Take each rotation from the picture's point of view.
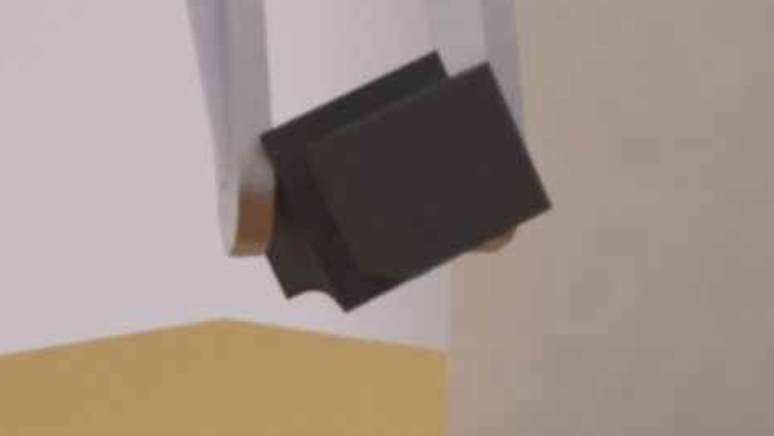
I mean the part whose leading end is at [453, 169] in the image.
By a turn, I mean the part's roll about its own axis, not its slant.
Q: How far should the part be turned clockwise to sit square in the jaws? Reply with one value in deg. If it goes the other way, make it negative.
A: 25
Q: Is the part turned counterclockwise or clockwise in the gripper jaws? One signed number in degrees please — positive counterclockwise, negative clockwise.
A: 25
